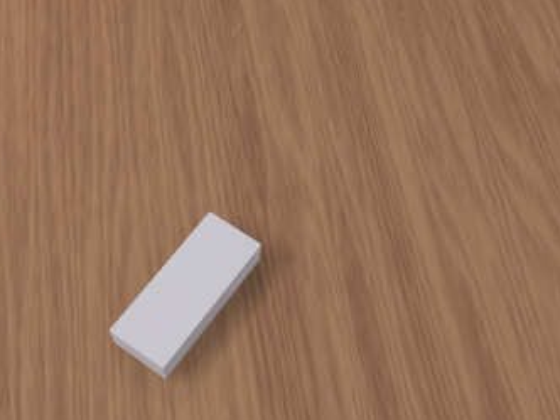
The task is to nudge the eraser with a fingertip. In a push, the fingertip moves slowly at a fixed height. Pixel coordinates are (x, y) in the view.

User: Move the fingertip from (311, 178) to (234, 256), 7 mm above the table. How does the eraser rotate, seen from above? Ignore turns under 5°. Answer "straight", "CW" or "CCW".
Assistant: straight
